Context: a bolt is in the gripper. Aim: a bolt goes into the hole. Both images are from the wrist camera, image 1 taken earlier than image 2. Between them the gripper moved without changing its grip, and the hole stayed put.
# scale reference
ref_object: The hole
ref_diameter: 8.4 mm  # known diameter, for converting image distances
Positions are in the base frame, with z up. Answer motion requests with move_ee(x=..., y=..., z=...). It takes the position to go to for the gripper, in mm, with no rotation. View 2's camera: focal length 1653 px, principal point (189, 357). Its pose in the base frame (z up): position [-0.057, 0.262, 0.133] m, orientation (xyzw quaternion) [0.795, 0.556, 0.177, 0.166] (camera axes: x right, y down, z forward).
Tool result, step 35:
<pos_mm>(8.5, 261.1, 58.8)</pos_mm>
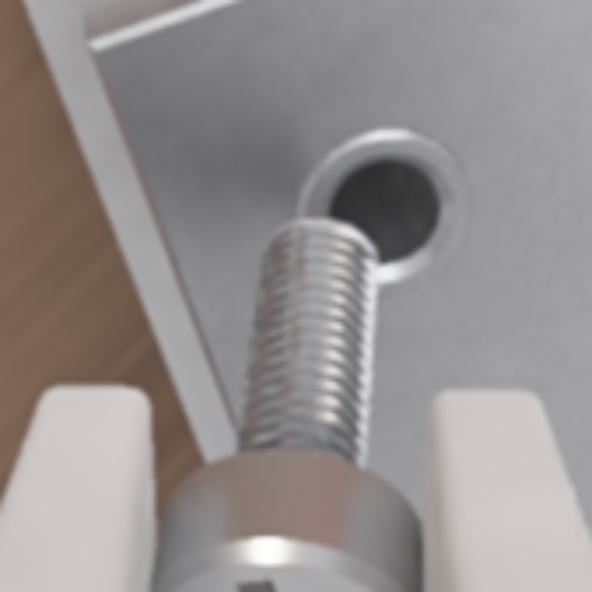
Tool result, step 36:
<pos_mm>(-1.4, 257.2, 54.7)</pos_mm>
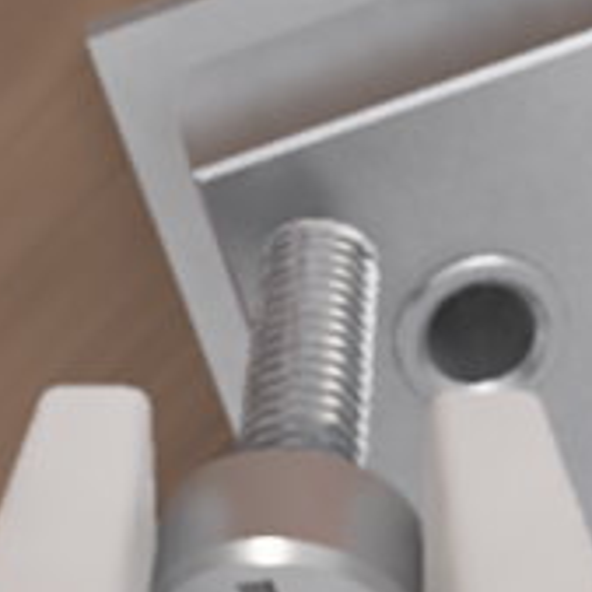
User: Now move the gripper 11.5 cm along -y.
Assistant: move_ee(x=-1.4, y=142.2, z=54.7)
